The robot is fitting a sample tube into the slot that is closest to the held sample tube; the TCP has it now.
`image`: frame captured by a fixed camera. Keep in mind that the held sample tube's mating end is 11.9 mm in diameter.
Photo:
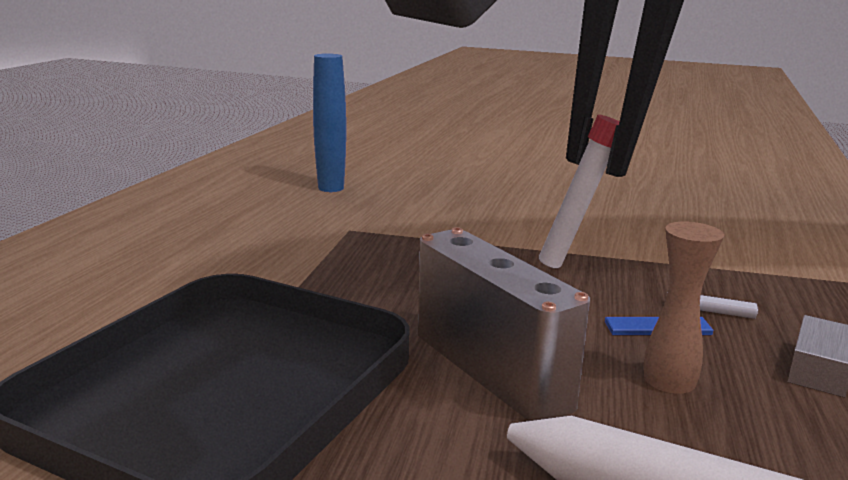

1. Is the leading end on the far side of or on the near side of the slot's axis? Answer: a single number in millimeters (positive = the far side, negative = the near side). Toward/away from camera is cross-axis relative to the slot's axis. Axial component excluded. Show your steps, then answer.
Leading end at (549,262), slot at (547,288)
Gap along the axis ≈ 13.9 mm
Pushed straight in, it lands at (546,287)
Its miss has a component of 0.4 px to the far side
Scale that way ≈ 0.83 px/mm
Offset = 0.4 / 0.83 = 0.5 mm
Answer: +0.5
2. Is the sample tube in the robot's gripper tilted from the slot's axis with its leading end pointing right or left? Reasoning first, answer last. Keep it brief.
Leading end at (549,262)
50 mm back along its center line: (590,171)
If it were straight, that would be at (558,164)
The difference has a component of 32.4 px right
At about 2.16 px/mm, that's 32.4 / 2.16 = 15.0 mm
Its tail end leans asin(15.0 / 50) = 17° that way, so its leading end points left
Answer: left
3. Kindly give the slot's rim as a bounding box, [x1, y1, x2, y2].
[533, 282, 561, 294]
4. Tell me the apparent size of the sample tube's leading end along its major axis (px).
22 px
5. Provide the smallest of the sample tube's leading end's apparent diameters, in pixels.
7 px
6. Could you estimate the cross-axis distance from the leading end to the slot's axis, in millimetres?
0.6 mm
